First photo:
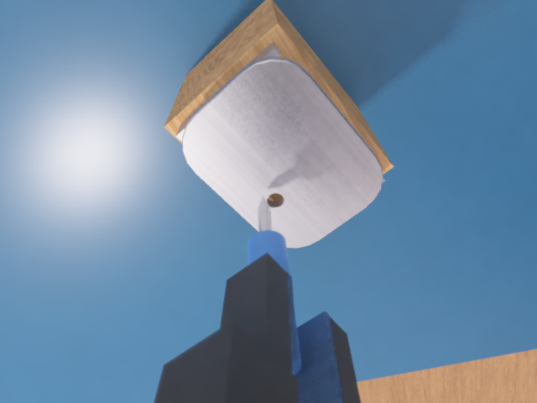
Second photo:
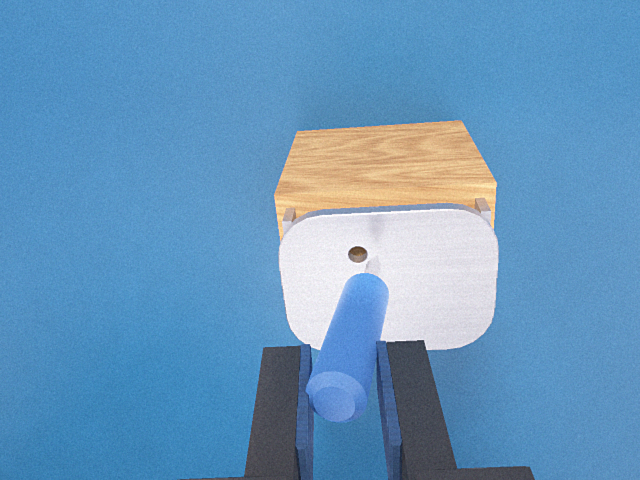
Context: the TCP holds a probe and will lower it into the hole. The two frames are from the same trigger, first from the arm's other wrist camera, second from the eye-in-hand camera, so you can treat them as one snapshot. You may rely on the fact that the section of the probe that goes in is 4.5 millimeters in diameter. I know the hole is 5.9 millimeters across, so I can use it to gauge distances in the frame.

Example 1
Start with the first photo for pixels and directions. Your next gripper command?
Swing the probe's tail end 9° towards the camera, pivoting on its leading end. Shift the probe 4.4 mm right and 3.9 mm away from the camera. Then push it straight in.
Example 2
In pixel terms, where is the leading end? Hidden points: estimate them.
[263, 197]
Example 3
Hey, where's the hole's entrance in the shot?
[275, 200]
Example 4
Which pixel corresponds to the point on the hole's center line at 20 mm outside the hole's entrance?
[278, 231]
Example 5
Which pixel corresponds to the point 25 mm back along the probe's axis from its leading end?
[267, 247]
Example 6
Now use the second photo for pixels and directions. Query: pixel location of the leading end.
[376, 256]
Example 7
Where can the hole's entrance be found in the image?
[357, 255]
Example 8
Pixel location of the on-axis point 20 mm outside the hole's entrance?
[357, 290]
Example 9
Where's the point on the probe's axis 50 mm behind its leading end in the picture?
[349, 350]
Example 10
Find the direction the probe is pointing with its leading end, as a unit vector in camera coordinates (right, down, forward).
[0.21, -0.39, 0.90]
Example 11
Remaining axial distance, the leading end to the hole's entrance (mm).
3.5 mm
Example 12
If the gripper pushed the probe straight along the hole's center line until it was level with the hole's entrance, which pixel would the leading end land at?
[376, 251]
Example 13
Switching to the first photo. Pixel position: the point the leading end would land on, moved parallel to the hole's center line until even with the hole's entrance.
[262, 192]
